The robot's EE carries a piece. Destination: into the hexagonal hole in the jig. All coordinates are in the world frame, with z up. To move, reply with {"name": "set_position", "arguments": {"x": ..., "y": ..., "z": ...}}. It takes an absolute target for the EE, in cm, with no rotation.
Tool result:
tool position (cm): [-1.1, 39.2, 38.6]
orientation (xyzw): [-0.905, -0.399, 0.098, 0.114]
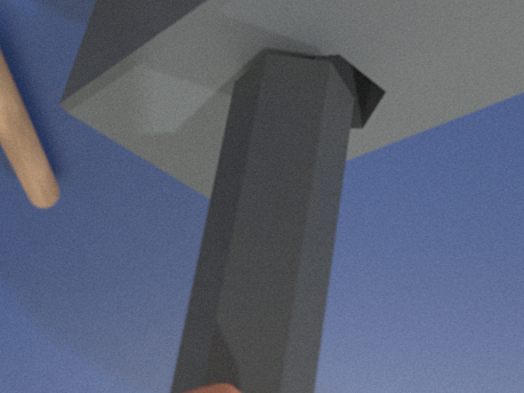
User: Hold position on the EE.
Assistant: {"name": "set_position", "arguments": {"x": -1.1, "y": 39.2, "z": 38.6}}

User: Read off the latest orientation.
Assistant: [-0.905, -0.399, 0.098, 0.114]
